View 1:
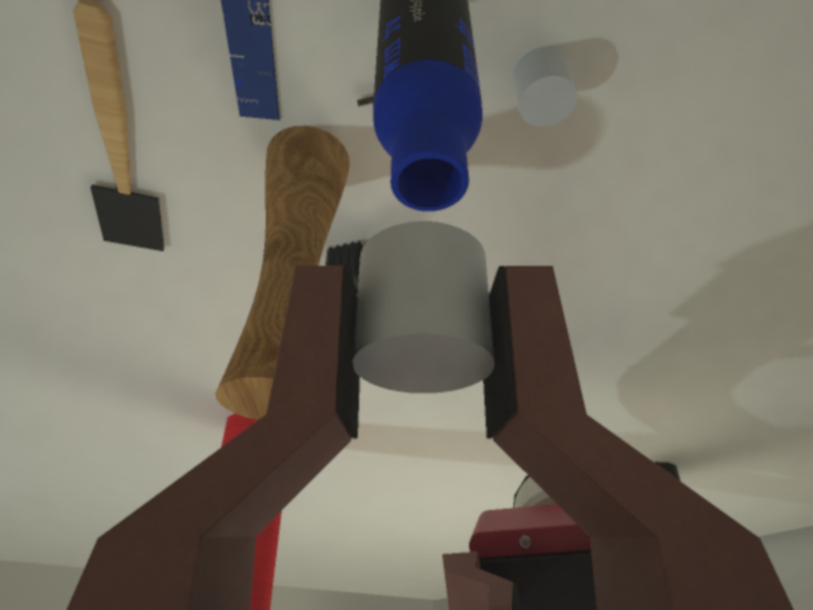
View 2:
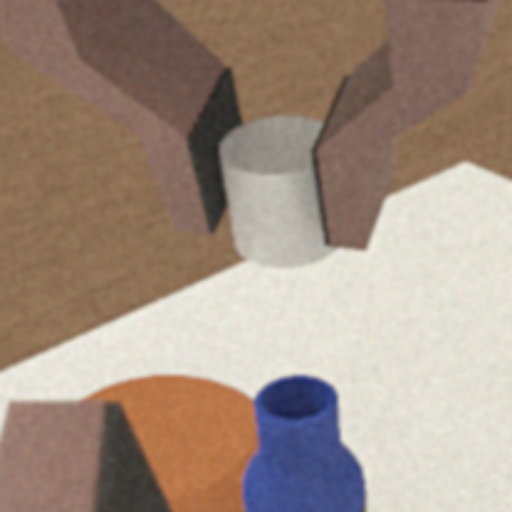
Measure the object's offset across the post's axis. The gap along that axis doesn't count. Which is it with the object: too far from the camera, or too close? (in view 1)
Too close to the camera, 10 mm.
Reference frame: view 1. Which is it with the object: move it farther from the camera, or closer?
Move it farther from the camera, 10 mm.
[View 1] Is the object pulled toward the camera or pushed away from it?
pulled
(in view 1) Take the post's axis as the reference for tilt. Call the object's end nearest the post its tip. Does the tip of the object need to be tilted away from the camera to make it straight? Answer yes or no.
yes
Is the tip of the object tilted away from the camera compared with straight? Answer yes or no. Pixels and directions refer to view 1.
no
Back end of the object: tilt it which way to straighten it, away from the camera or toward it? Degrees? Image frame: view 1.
Toward the camera, 4°
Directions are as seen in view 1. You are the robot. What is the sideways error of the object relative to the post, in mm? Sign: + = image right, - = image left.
-2 mm
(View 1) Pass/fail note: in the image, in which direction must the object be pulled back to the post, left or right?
Right
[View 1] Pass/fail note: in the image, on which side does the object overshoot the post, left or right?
Left
